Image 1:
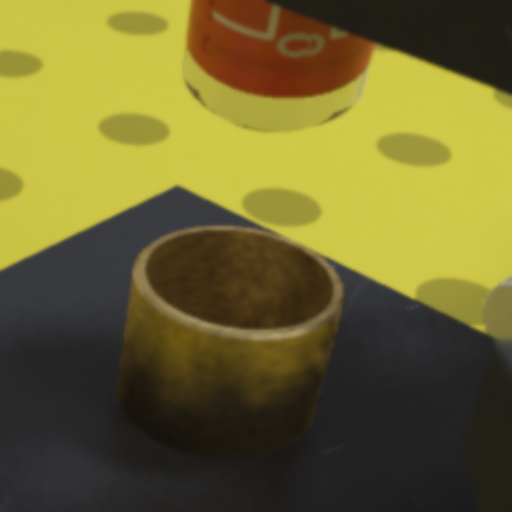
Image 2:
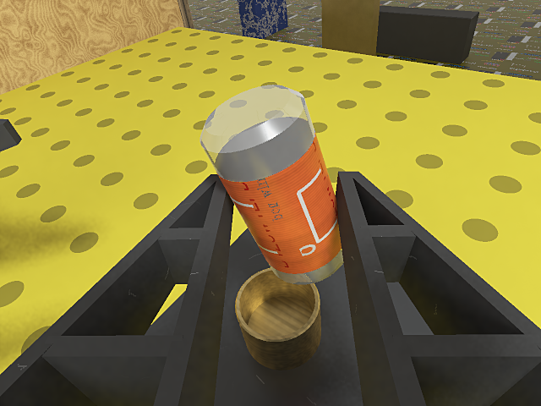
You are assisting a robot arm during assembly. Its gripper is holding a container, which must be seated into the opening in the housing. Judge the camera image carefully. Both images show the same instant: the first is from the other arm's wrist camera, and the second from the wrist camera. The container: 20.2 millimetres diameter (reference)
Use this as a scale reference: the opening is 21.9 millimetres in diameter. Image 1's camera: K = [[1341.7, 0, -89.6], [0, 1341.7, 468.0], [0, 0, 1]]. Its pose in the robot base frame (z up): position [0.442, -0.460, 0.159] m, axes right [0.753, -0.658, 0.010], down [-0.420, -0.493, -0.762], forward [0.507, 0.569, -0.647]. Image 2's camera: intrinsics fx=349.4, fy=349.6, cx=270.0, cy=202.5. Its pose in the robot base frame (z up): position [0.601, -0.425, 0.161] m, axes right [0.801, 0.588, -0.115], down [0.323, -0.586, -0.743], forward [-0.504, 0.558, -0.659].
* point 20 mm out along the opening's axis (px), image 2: (268, 255)
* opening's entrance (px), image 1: (238, 277)
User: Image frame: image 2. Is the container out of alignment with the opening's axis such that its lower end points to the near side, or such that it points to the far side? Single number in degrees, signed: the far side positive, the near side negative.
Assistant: -1.4
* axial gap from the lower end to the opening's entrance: 19.1 mm
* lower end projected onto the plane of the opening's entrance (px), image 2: (312, 297)
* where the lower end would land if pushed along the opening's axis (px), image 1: (241, 233)
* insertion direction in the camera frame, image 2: [0.12, 0.74, 0.66]
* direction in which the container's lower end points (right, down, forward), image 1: [0.05, 0.60, 0.80]
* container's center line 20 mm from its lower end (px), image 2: (284, 196)
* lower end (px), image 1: (269, 86)
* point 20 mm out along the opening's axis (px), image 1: (269, 119)
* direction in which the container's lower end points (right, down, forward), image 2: [0.34, 0.71, 0.62]
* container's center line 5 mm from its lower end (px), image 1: (277, 49)
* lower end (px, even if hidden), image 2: (310, 254)
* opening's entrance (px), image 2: (276, 300)
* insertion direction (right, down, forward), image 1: [-0.01, 0.76, 0.65]
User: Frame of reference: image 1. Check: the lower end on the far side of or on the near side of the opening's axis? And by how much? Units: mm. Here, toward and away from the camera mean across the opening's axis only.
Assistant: 10.3 mm to the far side
